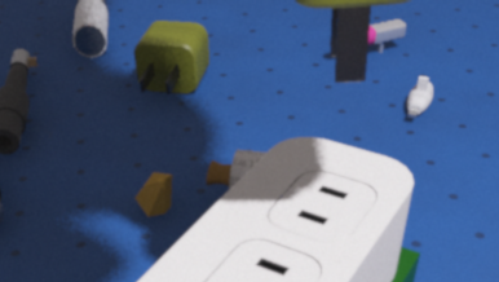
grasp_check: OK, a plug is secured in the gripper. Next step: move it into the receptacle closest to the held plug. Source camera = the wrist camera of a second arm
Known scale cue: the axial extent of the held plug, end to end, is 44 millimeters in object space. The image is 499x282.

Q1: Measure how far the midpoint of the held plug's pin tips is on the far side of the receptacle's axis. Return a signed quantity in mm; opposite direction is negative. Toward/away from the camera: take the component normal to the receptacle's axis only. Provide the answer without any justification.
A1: -7.4

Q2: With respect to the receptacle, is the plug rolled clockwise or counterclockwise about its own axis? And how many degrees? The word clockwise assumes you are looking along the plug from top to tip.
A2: 29° counterclockwise

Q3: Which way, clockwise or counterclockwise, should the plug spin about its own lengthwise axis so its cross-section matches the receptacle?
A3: clockwise

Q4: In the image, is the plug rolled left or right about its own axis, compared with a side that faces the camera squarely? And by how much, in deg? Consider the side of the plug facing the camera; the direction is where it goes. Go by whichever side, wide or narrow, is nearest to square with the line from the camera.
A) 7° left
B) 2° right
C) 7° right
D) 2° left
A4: C

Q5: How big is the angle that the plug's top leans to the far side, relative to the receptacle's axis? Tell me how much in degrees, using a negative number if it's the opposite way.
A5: 1
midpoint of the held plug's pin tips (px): [346, 68]
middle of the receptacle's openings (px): [323, 204]
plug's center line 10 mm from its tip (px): [349, 21]
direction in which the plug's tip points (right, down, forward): [0.07, 0.71, 0.70]

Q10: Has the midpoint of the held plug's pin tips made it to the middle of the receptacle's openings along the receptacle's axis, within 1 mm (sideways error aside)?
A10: no
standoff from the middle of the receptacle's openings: 42.5 mm
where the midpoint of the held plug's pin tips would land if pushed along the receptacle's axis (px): [331, 222]
